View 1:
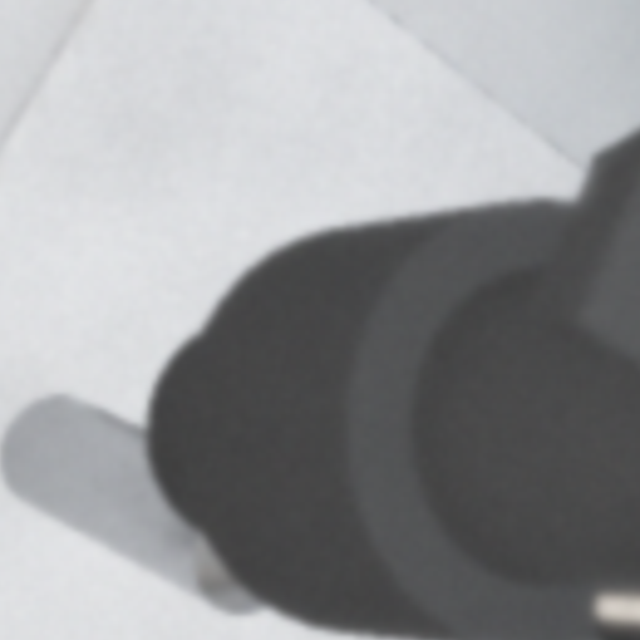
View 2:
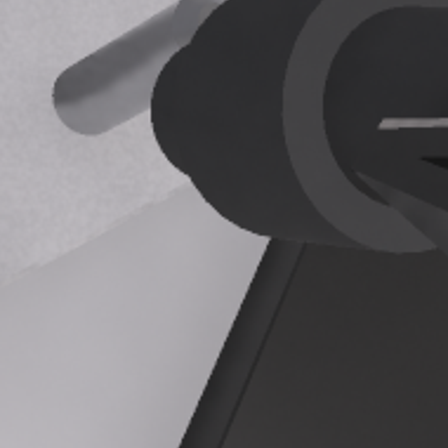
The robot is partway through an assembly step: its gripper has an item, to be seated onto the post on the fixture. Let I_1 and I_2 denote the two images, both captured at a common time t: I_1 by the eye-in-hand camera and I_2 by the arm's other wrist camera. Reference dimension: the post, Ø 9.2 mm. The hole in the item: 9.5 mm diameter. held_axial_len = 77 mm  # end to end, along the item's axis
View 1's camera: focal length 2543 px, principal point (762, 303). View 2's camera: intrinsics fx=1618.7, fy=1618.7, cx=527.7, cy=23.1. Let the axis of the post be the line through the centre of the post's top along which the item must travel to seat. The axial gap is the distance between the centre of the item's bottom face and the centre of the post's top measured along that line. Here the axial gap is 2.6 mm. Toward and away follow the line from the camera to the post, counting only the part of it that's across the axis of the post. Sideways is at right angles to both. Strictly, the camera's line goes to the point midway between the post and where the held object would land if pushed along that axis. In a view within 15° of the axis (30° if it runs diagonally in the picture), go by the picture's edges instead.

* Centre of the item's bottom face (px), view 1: (251, 431)
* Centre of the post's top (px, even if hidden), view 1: (267, 559)
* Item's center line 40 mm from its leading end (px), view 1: (580, 425)
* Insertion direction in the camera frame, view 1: [-0.66, -0.19, 0.72]
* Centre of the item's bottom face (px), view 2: (218, 109)
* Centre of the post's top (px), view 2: (218, 25)
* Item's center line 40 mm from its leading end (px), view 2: (429, 106)
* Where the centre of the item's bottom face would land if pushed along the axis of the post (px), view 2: (205, 115)
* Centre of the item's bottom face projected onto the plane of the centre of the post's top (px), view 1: (231, 422)

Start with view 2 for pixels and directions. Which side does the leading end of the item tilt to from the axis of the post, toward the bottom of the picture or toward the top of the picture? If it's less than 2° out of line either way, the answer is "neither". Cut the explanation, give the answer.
Up

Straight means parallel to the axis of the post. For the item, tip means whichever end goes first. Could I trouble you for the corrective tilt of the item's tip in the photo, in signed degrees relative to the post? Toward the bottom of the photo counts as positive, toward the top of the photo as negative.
+10.8°

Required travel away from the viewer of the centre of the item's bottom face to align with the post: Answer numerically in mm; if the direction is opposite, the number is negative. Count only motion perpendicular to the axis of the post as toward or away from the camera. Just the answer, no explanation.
7

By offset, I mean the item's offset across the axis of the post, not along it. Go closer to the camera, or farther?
Farther.

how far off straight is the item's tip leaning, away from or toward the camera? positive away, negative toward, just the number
+10.1°

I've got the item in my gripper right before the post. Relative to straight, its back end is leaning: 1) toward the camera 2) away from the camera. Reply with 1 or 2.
1

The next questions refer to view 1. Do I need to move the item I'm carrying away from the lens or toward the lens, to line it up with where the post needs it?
I need to move it away from the lens.

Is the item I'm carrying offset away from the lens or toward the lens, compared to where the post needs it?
It's offset toward the lens.
